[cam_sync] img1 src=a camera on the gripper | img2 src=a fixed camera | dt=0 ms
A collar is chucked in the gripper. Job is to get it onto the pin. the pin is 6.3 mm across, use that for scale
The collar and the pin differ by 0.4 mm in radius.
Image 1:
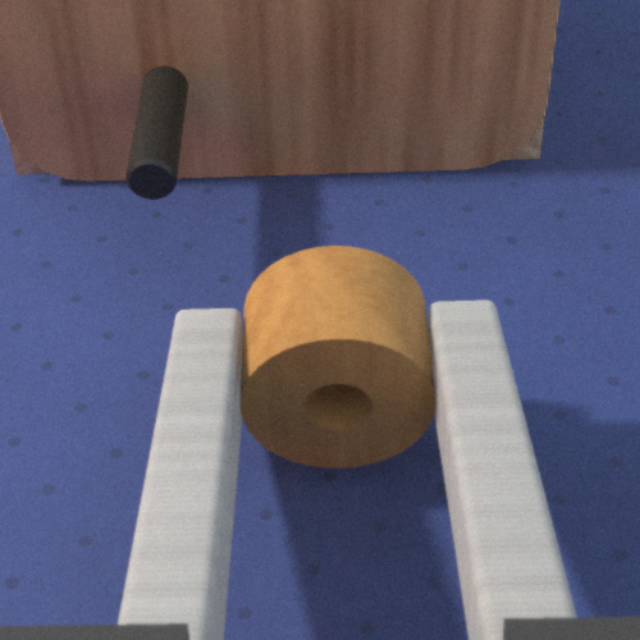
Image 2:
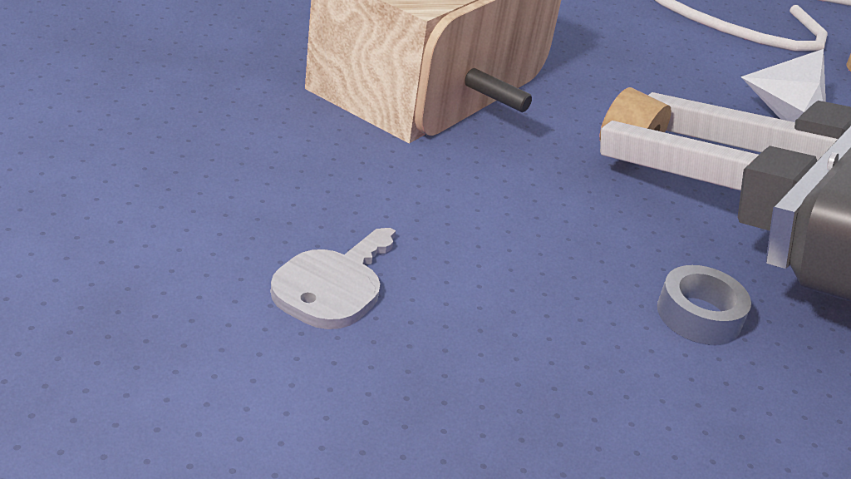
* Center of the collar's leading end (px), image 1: x=334, y=311
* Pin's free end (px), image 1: x=150, y=181
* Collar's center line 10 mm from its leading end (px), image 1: x=336, y=378
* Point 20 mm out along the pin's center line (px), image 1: x=134, y=289
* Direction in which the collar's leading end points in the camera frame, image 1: [0.02, -0.68, 0.73]
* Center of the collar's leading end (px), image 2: x=616, y=115
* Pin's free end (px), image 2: x=527, y=103
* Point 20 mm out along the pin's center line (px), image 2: x=581, y=129
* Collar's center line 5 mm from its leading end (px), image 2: x=629, y=122
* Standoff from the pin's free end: 20.9 mm
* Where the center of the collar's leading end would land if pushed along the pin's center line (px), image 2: x=561, y=90
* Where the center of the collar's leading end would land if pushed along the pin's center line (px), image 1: x=330, y=196

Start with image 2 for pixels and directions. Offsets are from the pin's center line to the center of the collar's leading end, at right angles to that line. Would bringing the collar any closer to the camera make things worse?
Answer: No
